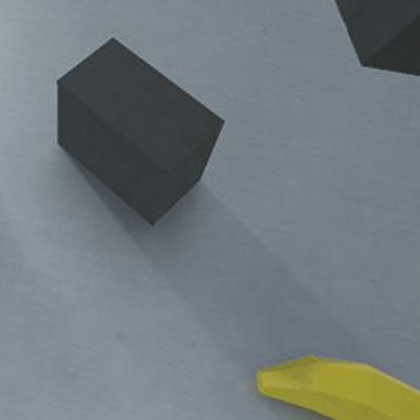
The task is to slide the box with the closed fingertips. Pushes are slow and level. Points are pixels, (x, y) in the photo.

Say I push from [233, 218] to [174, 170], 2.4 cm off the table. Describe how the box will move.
It slides along with almost no turn.
